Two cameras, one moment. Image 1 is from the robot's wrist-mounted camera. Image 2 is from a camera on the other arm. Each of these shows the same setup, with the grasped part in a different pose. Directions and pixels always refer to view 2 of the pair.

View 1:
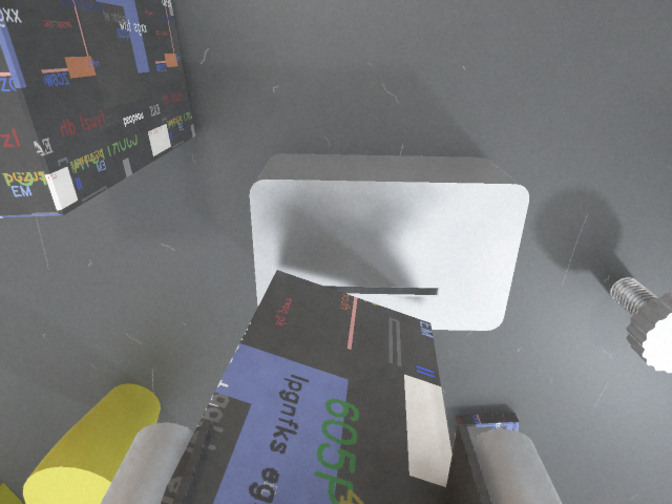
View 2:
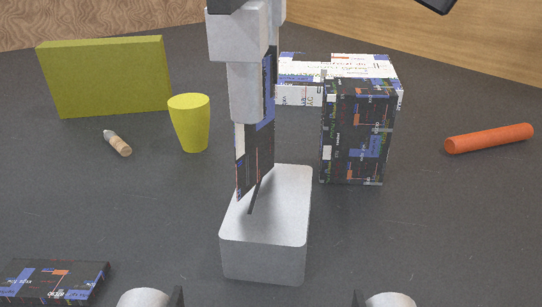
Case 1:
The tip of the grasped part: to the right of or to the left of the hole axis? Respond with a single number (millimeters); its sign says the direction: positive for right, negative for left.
0
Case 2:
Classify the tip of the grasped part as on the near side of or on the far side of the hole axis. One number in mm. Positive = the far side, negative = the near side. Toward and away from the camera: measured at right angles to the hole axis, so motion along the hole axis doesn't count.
+1
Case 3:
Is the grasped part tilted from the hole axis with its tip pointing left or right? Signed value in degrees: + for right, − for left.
-1.5
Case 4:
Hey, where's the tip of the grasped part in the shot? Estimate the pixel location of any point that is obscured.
(257, 182)

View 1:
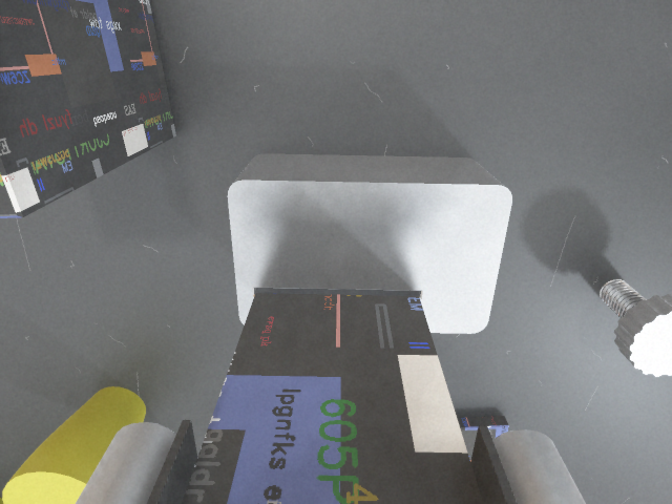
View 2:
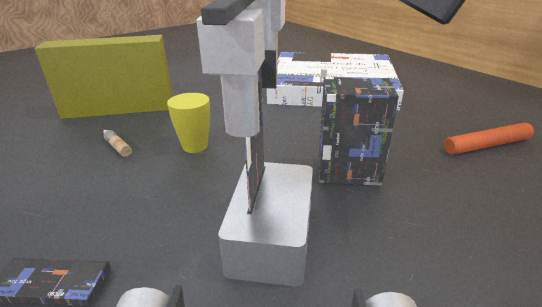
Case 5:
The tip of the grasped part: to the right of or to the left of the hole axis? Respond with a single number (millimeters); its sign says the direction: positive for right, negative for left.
0
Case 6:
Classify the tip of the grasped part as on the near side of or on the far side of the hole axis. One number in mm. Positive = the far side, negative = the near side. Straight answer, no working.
0
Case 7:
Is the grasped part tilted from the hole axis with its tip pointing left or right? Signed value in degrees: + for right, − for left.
0.0
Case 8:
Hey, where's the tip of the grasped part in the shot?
(257, 186)

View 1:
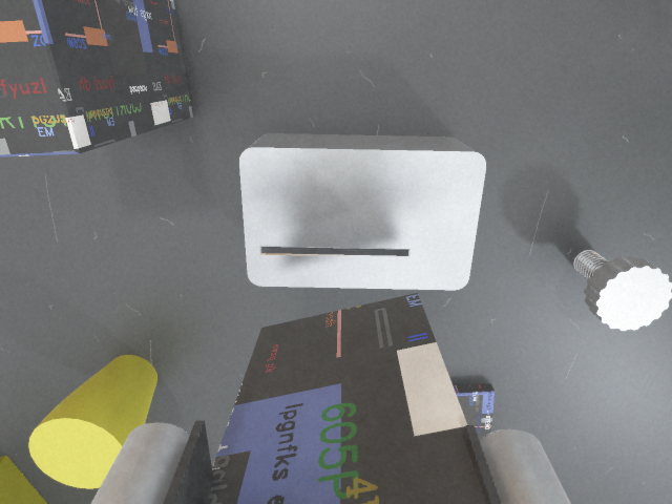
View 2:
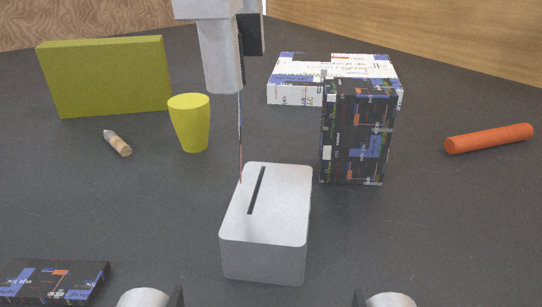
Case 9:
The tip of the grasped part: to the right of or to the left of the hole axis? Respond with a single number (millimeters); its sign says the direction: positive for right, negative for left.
-12
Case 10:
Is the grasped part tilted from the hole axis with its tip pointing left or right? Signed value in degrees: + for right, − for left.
-3.0
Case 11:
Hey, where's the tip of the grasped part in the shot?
(239, 159)
